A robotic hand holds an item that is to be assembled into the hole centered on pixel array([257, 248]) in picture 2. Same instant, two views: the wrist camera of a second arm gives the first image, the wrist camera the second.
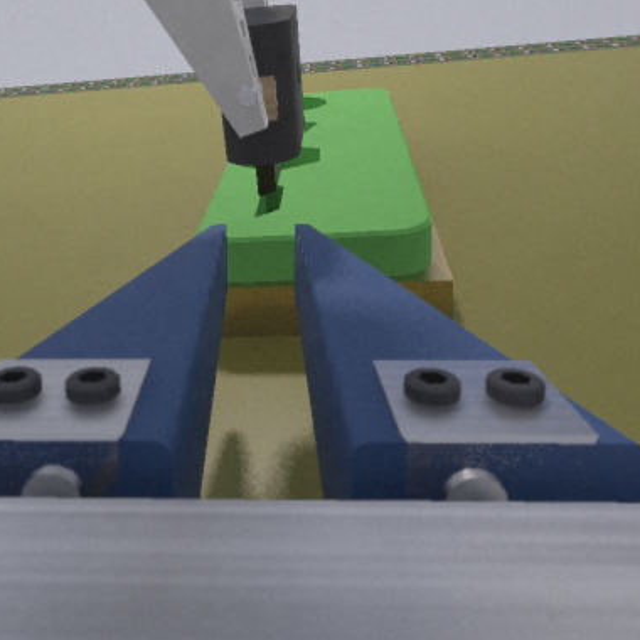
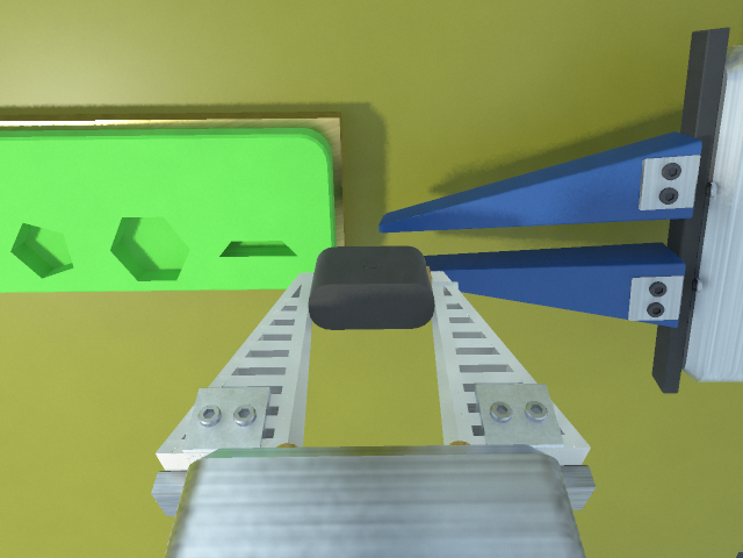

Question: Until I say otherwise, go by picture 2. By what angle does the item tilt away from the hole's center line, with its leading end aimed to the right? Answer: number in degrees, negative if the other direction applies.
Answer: 0
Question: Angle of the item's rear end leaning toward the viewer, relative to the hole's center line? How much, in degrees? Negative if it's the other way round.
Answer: 0
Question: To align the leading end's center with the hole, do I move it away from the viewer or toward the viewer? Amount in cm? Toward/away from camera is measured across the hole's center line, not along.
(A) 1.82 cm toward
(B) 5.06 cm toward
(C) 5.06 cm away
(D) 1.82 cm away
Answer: D
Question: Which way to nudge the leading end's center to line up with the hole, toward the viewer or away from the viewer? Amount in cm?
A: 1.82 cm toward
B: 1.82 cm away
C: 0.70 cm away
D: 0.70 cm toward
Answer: B
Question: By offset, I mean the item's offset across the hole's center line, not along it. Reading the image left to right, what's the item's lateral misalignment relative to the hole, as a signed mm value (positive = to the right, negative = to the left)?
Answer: +42.4 mm
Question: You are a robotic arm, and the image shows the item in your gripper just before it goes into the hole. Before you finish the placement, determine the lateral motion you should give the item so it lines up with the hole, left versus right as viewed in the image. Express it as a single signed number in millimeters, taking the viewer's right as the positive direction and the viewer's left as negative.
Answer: -42.4 mm
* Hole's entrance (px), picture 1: [270, 198]
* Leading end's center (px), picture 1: [271, 178]
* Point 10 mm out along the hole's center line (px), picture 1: [267, 166]
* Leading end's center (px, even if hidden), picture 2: [370, 256]
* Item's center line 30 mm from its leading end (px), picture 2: [371, 296]
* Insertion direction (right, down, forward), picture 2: [-0.01, -0.46, 0.89]
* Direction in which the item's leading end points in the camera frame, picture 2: [-0.01, -0.46, 0.89]
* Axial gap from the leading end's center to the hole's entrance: 2.09 cm
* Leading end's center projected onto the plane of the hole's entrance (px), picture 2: [370, 234]
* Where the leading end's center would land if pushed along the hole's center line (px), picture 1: [279, 260]
